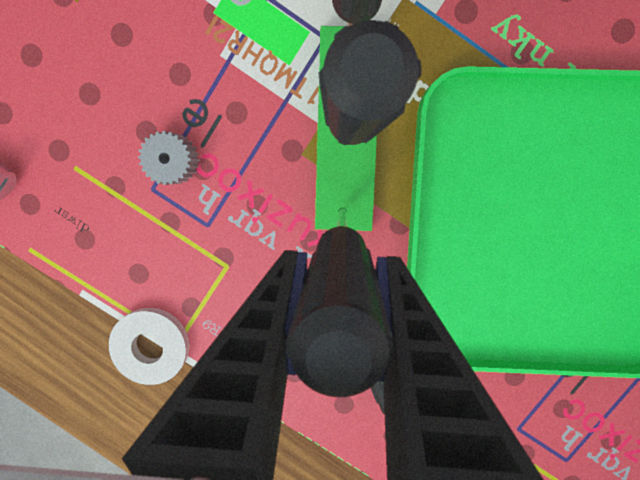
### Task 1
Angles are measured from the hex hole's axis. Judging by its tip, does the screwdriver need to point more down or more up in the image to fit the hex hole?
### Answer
down
